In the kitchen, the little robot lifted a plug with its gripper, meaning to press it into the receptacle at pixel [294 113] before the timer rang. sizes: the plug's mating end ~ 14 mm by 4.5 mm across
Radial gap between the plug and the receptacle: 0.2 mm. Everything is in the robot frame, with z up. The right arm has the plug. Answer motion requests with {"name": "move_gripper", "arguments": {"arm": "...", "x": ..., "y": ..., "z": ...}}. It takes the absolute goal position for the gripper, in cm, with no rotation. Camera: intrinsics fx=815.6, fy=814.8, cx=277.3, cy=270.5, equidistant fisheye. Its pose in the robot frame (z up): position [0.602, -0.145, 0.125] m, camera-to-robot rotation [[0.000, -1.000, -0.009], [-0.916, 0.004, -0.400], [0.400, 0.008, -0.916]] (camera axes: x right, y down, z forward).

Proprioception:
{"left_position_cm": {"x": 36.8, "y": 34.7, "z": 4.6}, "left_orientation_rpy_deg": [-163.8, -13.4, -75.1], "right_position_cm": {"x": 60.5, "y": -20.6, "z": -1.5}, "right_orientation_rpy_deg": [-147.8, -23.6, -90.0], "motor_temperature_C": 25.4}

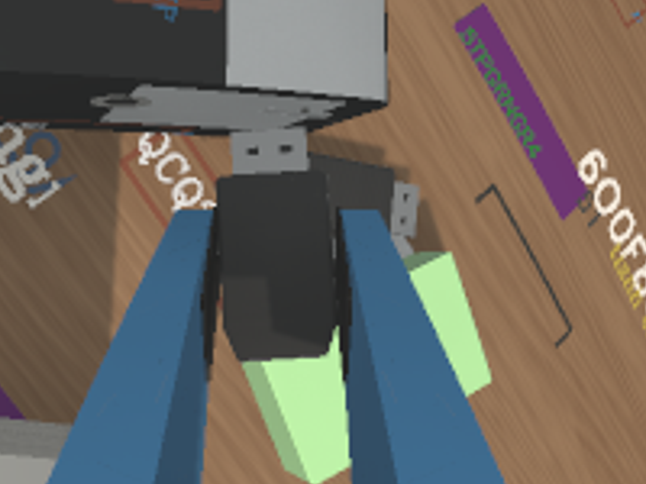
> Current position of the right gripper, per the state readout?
{"x": 60.5, "y": -20.6, "z": -1.5}

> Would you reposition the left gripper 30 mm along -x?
{"name": "move_gripper", "arguments": {"arm": "left", "x": 33.8, "y": 34.7, "z": 4.6}}
